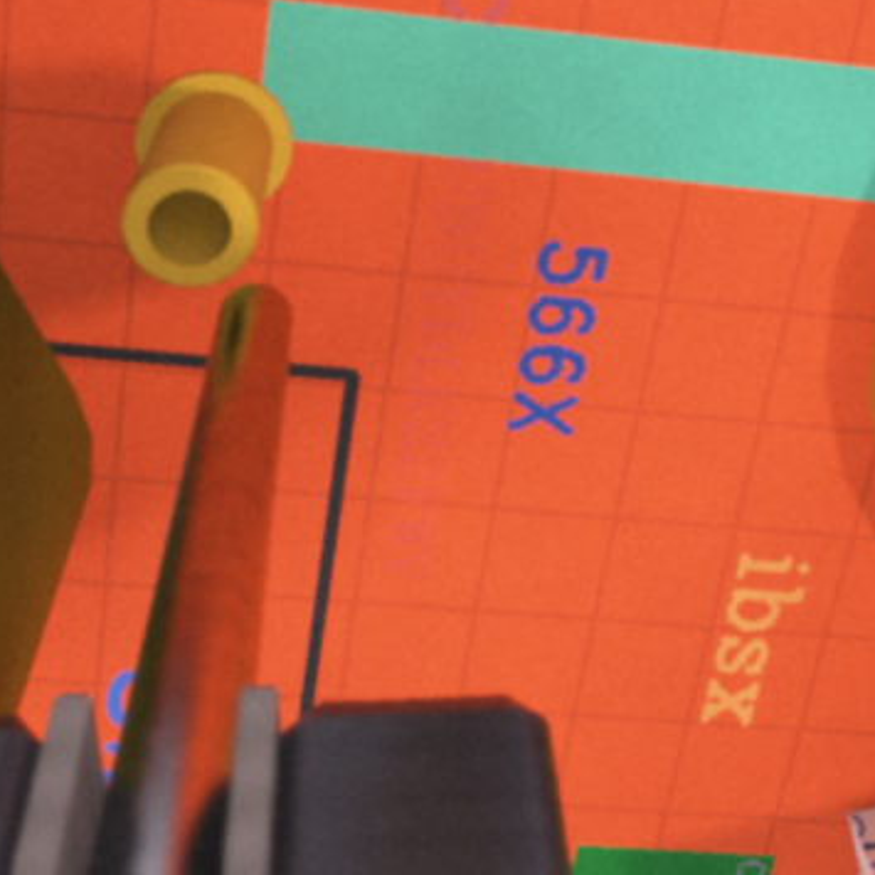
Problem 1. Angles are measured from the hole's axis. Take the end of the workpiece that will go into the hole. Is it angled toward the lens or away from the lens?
Away from the lens
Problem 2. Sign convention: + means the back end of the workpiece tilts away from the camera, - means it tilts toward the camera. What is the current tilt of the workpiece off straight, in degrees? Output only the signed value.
-5
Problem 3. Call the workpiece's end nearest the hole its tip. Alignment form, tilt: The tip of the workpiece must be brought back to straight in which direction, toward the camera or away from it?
The tip must be brought back 5° toward the camera.
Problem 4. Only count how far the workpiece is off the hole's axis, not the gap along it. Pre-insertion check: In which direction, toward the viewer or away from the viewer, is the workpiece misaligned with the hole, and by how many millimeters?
Away from the viewer, 6 mm
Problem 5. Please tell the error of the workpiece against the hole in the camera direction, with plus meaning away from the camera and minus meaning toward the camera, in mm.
+6 mm
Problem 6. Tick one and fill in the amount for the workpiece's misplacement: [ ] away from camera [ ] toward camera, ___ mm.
Away from camera, 6 mm
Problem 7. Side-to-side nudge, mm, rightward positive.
-8 mm
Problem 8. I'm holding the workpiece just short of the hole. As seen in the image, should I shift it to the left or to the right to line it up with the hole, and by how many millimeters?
To the left, 8 mm
